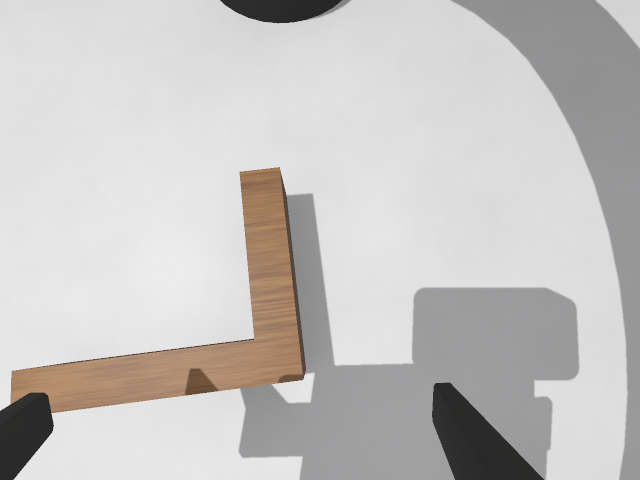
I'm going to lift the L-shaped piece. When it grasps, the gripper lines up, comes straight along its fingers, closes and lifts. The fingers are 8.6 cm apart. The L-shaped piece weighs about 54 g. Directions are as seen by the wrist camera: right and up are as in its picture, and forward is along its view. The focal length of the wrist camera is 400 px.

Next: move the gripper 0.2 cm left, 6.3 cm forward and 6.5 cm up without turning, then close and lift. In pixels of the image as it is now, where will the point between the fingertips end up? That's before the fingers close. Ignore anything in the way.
(268, 168)

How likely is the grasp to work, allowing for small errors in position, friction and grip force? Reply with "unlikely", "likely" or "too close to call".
unlikely

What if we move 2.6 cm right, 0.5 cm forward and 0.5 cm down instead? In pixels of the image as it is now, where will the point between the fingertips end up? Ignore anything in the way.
(355, 419)

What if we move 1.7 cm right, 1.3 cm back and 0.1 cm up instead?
(315, 427)

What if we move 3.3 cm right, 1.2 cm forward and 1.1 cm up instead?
(381, 342)

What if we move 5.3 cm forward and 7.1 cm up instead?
(271, 147)
